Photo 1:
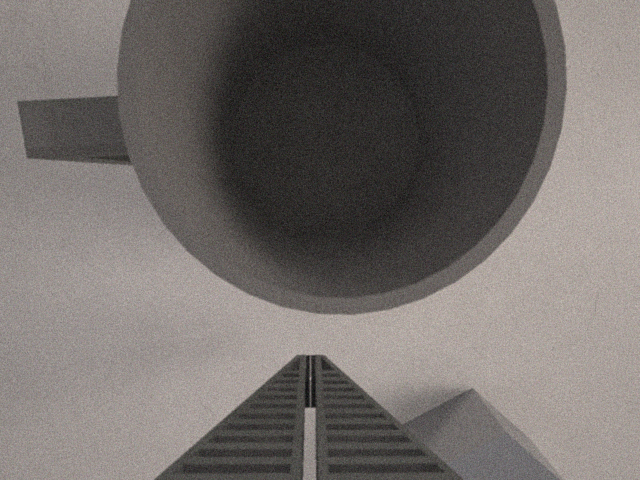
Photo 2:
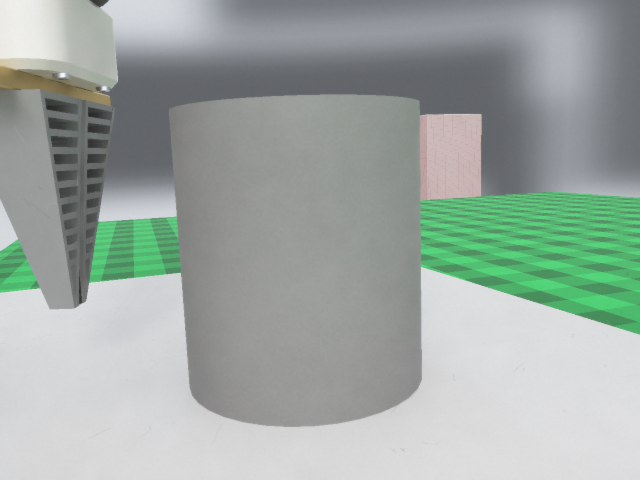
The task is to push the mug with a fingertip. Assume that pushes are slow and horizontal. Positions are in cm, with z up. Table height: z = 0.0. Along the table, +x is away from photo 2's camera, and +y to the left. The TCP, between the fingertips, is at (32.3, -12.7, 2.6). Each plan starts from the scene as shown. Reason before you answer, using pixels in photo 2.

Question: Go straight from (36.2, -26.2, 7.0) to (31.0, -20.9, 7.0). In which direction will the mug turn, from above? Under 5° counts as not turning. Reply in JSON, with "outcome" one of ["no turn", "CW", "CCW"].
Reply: Center of mass: (301, 261)
Path: (424, 166) to (290, 175)
Looking along the push, its line passes 0.9 cm left of the center of mass.
Pushing on the left turns it clockwise.
Answer: {"outcome": "CW"}

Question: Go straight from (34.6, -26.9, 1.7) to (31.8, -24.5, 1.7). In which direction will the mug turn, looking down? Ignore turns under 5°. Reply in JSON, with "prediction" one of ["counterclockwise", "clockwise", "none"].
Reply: Center of mass: (301, 261)
Path: (449, 299) to (399, 322)
Looking along the push, its line passes 2.9 cm left of the center of mass.
Pushing on the left turns it clockwise.
Answer: {"prediction": "clockwise"}
